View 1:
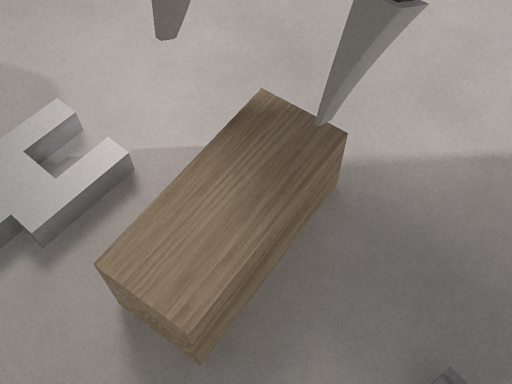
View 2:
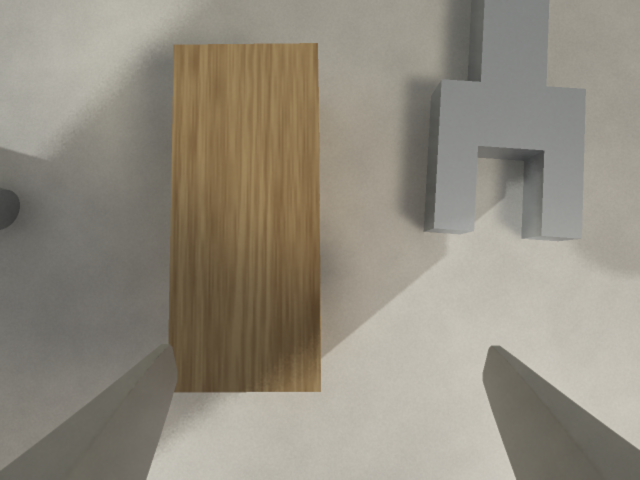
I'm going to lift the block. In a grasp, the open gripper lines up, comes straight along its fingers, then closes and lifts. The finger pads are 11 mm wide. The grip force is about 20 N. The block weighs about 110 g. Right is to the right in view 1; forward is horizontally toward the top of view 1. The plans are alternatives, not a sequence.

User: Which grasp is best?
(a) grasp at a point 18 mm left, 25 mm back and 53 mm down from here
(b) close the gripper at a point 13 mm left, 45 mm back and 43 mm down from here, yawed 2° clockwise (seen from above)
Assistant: (b)

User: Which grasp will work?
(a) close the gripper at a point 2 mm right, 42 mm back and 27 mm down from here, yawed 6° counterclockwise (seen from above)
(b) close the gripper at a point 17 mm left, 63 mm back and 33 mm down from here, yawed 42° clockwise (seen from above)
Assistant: (a)

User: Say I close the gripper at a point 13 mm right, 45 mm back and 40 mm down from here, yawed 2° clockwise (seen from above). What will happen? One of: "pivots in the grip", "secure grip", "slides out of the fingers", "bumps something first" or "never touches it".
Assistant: secure grip

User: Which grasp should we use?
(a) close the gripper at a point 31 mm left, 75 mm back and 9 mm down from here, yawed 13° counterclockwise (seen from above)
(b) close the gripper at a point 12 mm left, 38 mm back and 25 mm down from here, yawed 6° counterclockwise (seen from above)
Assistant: (b)

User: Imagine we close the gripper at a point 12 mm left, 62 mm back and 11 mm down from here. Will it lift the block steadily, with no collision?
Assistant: No

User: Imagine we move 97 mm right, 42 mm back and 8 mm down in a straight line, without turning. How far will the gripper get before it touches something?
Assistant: All the way
